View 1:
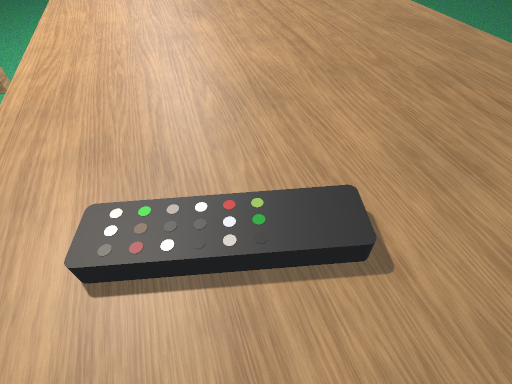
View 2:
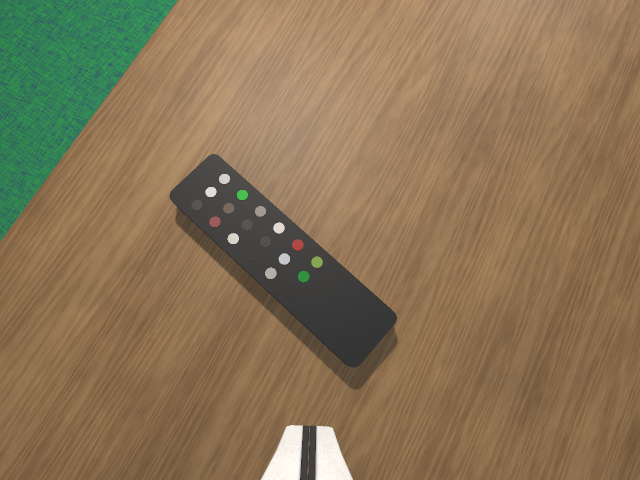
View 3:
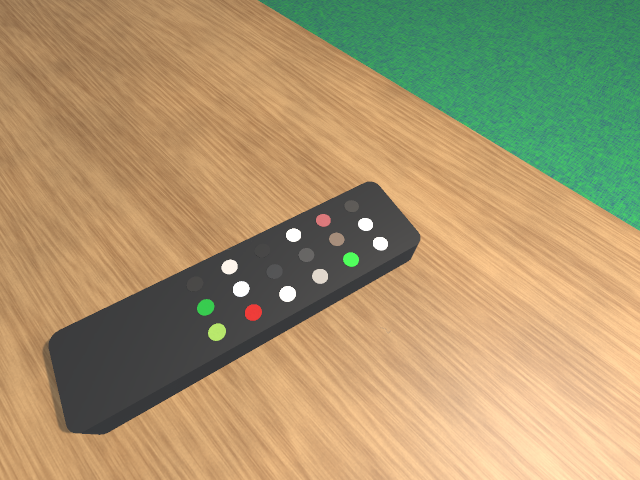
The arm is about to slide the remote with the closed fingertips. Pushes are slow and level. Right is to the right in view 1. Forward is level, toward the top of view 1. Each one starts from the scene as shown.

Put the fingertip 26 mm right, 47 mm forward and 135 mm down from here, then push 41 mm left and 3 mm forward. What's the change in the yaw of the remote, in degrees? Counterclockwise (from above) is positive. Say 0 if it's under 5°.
0

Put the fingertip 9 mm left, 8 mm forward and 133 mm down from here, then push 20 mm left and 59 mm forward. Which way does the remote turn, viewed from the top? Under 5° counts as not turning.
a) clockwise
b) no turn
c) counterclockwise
c

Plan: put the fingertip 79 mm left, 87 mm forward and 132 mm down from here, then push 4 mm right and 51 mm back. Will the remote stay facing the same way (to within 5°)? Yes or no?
No

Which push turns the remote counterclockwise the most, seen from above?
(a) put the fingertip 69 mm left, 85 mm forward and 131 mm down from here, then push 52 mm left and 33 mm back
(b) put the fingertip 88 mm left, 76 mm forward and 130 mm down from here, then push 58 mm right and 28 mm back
(a)

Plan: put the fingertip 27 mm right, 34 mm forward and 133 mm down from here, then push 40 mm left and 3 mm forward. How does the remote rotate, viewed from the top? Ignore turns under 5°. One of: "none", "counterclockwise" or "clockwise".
none

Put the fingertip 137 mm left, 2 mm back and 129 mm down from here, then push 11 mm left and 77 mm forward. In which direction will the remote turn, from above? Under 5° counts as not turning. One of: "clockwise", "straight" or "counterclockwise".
clockwise

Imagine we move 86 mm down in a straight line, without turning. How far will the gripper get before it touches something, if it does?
All the way

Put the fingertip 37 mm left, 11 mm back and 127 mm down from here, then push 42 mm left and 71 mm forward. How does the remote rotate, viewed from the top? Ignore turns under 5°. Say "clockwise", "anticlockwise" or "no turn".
anticlockwise

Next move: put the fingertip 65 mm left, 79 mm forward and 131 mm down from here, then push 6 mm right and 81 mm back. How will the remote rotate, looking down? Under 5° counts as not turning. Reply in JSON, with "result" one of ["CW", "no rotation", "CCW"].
{"result": "CW"}

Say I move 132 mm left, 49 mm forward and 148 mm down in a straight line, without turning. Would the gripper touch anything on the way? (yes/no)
yes

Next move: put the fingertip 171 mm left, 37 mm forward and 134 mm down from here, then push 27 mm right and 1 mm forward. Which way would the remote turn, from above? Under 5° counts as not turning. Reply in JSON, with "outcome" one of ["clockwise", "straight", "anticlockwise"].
{"outcome": "straight"}

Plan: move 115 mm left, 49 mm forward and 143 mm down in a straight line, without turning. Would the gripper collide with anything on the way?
Yes.

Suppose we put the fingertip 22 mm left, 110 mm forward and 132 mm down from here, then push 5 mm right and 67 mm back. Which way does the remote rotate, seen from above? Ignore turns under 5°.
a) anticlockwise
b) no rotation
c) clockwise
c

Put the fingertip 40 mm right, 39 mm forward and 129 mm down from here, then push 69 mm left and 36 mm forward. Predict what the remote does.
It slides, and turns counterclockwise by about 15° (seen from above).

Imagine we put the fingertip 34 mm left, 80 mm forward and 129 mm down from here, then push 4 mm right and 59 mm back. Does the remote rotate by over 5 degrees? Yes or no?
Yes

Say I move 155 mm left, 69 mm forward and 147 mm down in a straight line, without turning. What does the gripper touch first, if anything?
The remote

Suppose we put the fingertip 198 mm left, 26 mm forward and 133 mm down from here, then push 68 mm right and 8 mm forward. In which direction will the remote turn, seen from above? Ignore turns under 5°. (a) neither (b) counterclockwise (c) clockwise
a
